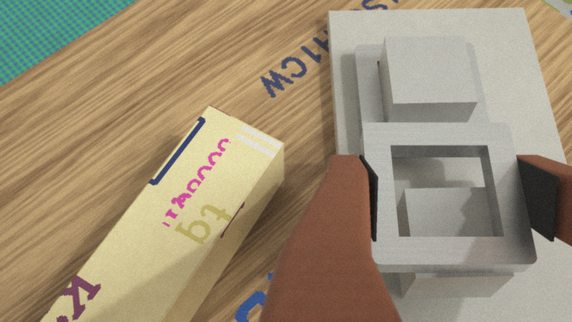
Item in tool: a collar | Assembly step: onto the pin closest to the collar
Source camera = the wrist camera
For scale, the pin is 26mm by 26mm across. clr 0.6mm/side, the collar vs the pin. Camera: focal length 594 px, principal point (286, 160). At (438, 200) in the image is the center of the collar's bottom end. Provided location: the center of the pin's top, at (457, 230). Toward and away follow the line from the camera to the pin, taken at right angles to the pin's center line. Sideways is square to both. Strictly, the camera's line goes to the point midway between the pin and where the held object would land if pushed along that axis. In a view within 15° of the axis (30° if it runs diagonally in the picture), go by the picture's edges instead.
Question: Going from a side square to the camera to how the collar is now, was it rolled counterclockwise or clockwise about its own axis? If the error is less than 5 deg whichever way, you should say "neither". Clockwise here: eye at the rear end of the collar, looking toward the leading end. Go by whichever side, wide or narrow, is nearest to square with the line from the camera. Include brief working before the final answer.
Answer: Across its leading end, its midline runs from (363, 200) to (513, 200)
Square to the camera, that would run from (372, 164) to (509, 237)
So it's rolled about 32° counterclockwise
So: counterclockwise

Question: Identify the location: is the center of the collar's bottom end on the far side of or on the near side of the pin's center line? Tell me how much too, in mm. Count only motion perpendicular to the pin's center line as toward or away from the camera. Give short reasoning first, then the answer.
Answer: Leading end at (438, 200), pin at (457, 230)
Gap along the axis ≈ 0.2 mm
Pushed straight on, it lands at (438, 200)
Its miss has a component of 16.7 px to the far side
Scale that way ≈ 3.22 px/mm
Offset = 16.7 / 3.22 = 5.2 mm
So: far side, 5.2 mm

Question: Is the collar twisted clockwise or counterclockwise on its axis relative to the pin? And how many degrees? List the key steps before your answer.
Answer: Across its leading end, its midline runs from (363, 200) to (513, 200)
Matched to the pin, that would run from (364, 201) to (513, 198)
So it's rolled about 1° clockwise
So: clockwise, 1 deg

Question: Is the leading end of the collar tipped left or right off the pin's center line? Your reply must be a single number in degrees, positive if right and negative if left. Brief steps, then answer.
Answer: Leading end at (438, 200)
10 mm back along its center line: (447, 184)
If it were straight, that would be at (447, 184)
The difference has a component of 0.0 px right
At about 3.89 px/mm, that's 0.0 / 3.89 = 0.0 mm
Its rear end leans asin(0.0 / 10) = 0° that way
So: 0

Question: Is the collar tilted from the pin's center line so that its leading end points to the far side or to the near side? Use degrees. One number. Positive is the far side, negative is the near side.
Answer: 0

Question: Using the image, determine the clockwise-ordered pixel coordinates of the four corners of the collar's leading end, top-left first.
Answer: (359, 135), (501, 135), (528, 272), (368, 272)

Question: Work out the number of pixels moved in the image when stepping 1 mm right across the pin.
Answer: 3.8

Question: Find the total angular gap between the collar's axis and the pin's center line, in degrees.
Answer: 0 deg
